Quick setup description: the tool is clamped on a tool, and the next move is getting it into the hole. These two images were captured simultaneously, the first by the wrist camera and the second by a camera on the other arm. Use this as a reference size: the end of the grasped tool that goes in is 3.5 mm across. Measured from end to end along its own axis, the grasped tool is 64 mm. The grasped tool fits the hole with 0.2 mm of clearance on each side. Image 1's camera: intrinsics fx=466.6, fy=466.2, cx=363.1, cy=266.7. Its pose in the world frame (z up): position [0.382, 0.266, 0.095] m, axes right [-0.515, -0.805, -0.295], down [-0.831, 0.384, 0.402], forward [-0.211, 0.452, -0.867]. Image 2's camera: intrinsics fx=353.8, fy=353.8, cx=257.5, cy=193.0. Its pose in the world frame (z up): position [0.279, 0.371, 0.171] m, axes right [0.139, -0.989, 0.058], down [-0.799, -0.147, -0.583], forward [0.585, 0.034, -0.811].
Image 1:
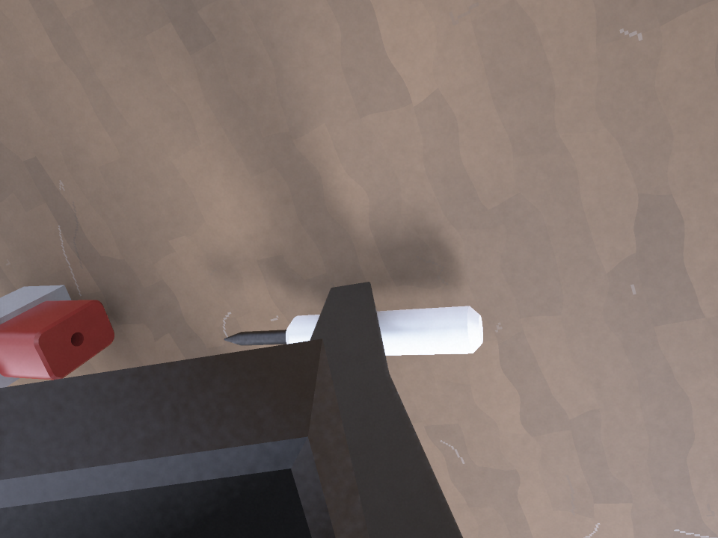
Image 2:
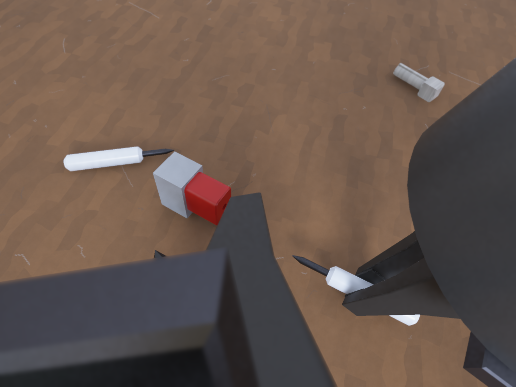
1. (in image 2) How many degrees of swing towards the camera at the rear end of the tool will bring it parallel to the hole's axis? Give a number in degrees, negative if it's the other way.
+2

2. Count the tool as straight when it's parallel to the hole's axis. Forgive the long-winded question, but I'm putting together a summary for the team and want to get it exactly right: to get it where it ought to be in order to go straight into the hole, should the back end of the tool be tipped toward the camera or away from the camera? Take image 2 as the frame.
Toward

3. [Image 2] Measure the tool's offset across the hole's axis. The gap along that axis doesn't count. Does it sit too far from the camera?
Yes.

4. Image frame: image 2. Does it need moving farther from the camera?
No.
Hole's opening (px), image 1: [77, 339]
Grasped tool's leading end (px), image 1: [224, 339]
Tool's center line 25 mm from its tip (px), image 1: [313, 335]
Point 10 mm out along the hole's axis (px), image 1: [105, 339]
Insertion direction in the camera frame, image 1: [-0.94, 0.04, 0.34]
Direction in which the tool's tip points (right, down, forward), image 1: [-0.93, 0.09, 0.35]
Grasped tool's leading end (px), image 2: [292, 255]
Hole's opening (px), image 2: [224, 206]
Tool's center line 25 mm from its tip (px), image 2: [338, 278]
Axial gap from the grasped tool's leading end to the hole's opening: 42.5 mm
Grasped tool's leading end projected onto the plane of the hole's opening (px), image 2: [221, 216]
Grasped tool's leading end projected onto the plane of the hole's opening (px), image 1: [98, 337]

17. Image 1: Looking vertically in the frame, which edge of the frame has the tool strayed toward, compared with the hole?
The top edge

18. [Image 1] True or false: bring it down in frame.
True

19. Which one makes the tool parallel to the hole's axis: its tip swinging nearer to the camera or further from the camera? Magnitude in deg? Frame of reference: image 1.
Nearer, 1°

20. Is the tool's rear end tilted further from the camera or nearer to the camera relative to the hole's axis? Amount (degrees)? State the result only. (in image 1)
Nearer, 1°
